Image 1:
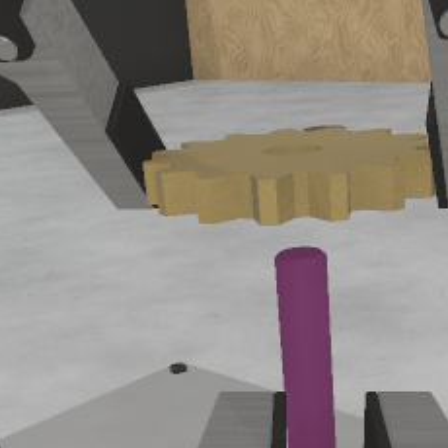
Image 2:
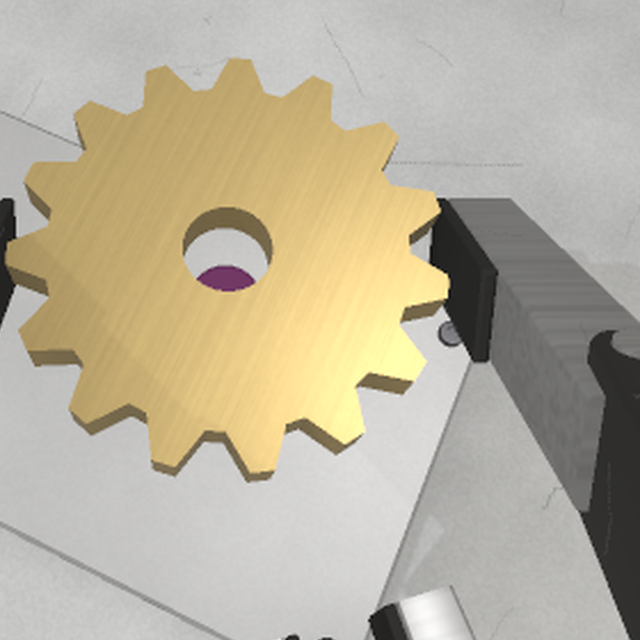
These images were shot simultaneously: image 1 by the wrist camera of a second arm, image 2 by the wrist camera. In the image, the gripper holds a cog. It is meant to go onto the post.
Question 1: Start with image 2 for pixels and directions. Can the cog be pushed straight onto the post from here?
Yes. It's lined up and straight, so push it straight on.
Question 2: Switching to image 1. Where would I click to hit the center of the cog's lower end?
(294, 189)
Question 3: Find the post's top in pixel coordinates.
(300, 252)
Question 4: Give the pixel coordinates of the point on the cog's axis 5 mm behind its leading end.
(292, 161)
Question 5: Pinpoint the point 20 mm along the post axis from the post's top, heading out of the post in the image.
(293, 142)
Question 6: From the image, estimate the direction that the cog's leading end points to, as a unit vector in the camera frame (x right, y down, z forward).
[0.06, 0.91, 0.41]
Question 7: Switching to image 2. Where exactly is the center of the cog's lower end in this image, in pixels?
(225, 268)
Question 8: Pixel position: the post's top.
(225, 297)
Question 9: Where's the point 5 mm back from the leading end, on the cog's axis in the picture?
(226, 254)
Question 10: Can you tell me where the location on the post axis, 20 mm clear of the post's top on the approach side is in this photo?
(231, 244)
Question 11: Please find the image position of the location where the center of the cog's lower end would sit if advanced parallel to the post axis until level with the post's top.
(222, 296)
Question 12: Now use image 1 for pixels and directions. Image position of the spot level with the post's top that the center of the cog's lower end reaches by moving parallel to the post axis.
(297, 252)
